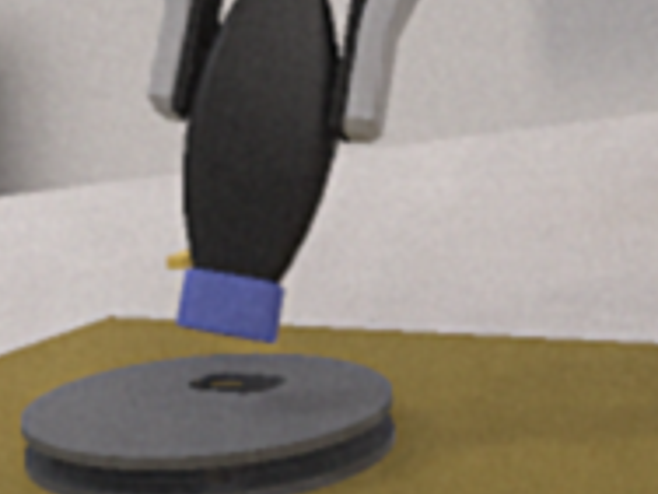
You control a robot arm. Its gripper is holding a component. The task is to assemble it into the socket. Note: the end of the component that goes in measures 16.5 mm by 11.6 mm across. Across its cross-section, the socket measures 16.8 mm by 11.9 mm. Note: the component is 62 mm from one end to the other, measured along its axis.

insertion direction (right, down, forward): [0.08, 0.99, 0.06]
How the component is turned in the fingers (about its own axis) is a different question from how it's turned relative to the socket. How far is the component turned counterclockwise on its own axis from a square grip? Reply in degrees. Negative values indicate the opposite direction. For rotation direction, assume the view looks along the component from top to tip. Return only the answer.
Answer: +10
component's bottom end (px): [225, 334]
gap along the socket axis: 12 mm
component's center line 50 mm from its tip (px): [278, 38]
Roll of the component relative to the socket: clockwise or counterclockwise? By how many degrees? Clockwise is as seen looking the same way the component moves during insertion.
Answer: counterclockwise, 26 deg
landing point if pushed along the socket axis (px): [231, 406]
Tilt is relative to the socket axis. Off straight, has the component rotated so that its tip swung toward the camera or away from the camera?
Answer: Toward the camera
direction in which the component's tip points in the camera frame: [-0.18, 0.97, -0.19]
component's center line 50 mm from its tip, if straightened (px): [199, 22]
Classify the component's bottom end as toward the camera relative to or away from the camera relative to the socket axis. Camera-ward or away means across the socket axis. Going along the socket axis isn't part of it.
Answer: toward
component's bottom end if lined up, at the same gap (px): [231, 314]
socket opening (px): [237, 382]
